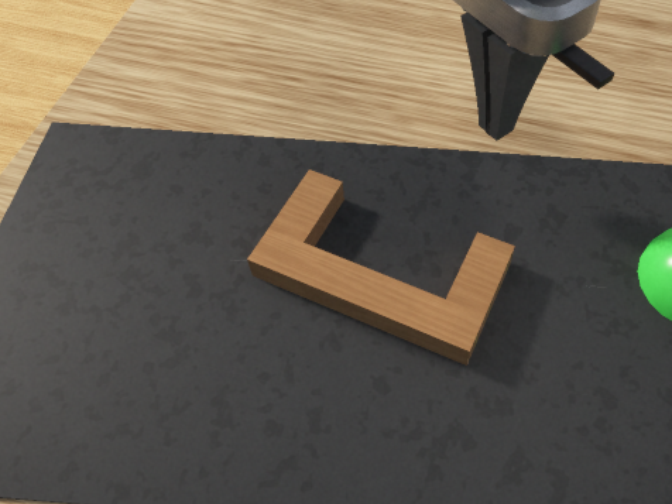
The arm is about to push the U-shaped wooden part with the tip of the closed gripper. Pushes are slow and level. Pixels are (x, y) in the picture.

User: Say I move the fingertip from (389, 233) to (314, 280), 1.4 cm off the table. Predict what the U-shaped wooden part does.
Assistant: It slides, and turns counterclockwise by about 10° (seen from above).

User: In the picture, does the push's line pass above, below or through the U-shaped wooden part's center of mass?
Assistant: Above it

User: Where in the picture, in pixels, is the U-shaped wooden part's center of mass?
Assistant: (375, 273)

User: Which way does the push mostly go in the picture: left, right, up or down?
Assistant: left
